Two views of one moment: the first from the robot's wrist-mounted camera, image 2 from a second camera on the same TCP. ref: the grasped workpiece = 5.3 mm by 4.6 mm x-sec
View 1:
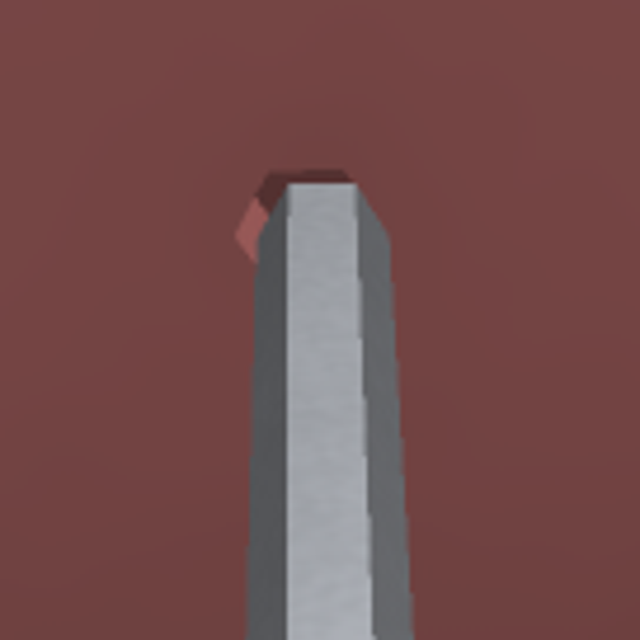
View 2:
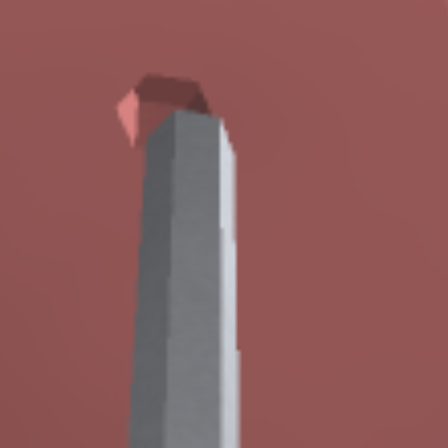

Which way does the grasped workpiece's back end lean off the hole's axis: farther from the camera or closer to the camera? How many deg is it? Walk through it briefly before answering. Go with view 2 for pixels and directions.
Tip at (189, 143)
20 mm back along its center line: (186, 336)
If it were straight, that would be at (186, 336)
The difference has a component of 0.0 px farther from the camera
At about 15.73 px/mm, that's 0.0 / 15.73 = 0.0 mm
Its back end leans asin(0.0 / 20) = 0° that way
Answer: 0 deg

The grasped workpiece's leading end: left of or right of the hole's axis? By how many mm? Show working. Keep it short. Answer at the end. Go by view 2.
Tip at (189, 143), hole at (165, 115)
Gap along the axis ≈ 3.4 mm
Pushed straight in, it lands at (190, 116)
Its miss has a component of 24.9 px right
Scale that way ≈ 16.25 px/mm
Offset = 24.9 / 16.25 = 1.5 mm
Answer: Right, 1.5 mm
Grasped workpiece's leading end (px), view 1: (322, 234)
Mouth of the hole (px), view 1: (309, 231)
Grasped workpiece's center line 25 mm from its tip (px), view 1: (328, 558)
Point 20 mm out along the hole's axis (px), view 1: (311, 472)
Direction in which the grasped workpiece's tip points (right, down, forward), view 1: [-0.01, -0.20, 0.98]
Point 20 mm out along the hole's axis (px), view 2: (157, 296)
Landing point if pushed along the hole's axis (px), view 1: (321, 198)

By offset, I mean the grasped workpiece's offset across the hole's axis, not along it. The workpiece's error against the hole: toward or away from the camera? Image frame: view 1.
Toward

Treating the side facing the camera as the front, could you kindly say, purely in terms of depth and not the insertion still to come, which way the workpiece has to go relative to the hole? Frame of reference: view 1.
Toward the back
